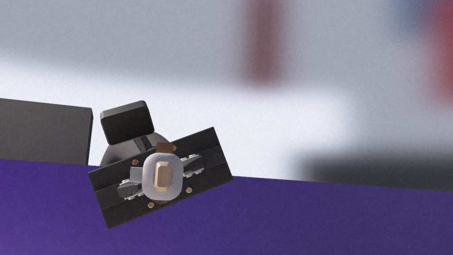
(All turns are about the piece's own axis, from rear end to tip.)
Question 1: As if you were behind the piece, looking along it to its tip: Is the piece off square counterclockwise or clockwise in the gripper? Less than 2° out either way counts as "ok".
Counterclockwise
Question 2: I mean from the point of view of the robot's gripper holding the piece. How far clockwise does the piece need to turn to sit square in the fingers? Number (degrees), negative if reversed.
25
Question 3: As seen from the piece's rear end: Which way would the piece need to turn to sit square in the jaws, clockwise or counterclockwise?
Clockwise
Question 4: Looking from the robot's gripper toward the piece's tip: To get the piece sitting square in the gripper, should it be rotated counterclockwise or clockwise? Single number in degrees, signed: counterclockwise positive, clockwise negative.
-25
